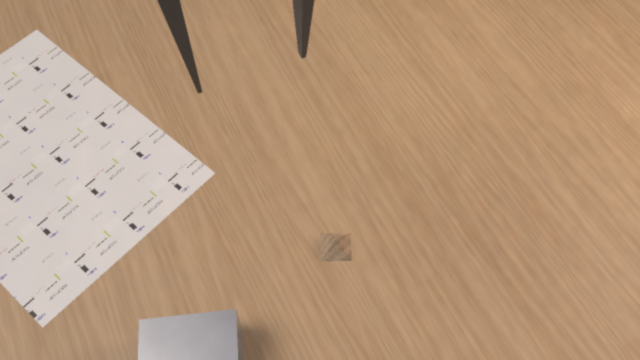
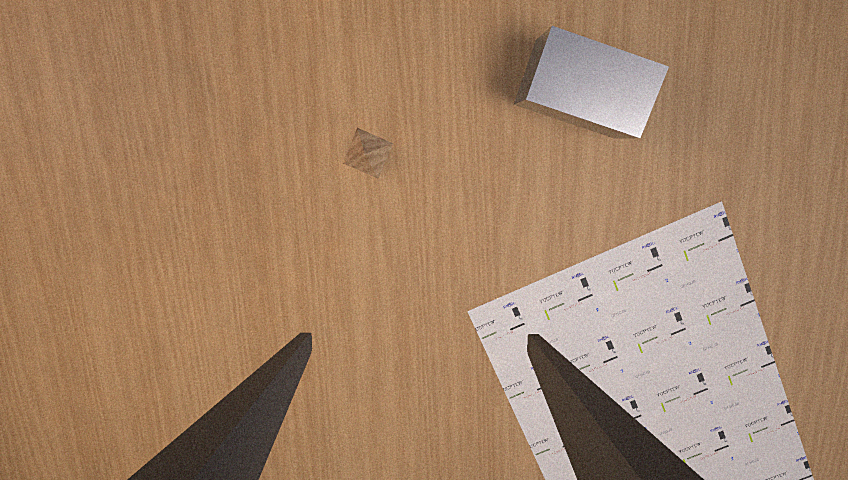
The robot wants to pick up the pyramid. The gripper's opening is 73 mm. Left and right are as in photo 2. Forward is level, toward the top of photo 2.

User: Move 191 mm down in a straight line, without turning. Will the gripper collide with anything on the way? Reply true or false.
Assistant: false
